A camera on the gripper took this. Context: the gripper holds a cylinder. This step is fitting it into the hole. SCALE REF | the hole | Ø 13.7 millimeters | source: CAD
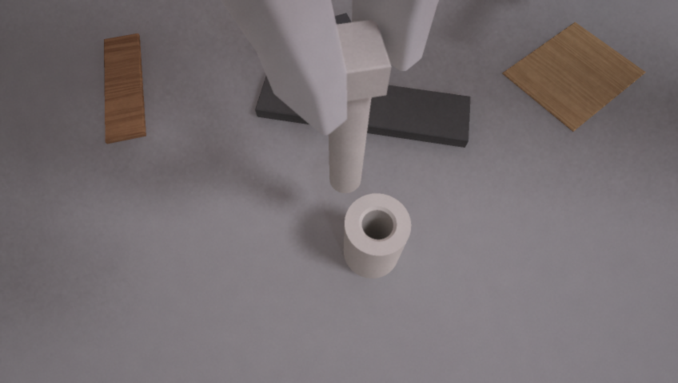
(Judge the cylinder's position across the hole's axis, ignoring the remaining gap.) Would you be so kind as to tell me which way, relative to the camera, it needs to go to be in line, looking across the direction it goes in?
Toward the camera
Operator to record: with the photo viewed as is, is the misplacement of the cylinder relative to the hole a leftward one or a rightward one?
Leftward
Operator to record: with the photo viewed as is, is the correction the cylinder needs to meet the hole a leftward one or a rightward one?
Rightward
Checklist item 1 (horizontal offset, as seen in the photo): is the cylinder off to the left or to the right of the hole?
Left
